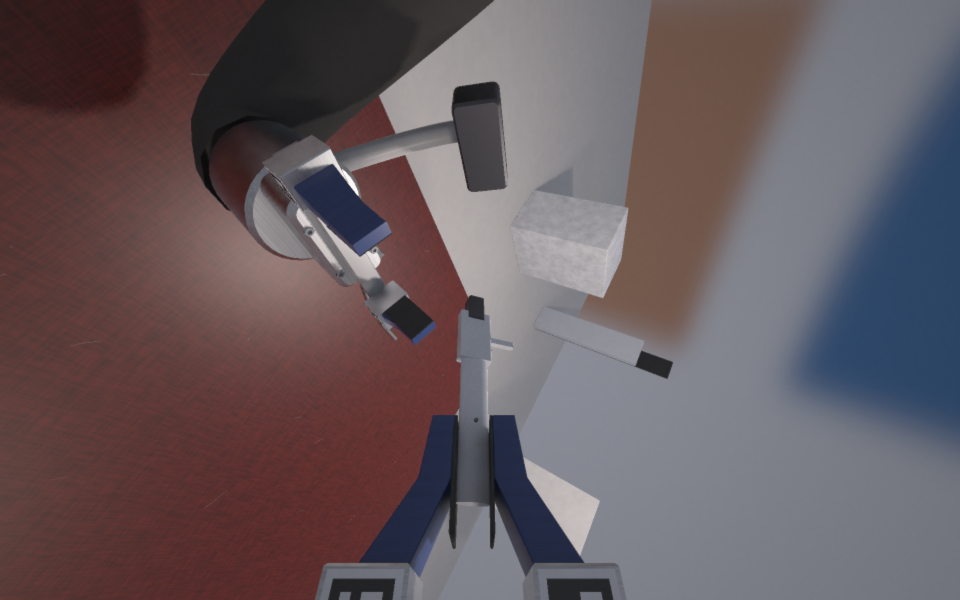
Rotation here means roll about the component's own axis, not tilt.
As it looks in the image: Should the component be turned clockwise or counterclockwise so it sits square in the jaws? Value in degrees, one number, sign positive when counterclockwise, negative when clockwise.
20
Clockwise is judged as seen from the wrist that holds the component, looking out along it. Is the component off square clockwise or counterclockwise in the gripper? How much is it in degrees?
clockwise, 20°
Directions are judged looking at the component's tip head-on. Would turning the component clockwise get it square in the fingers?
yes
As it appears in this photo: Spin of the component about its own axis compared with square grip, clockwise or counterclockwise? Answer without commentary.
clockwise
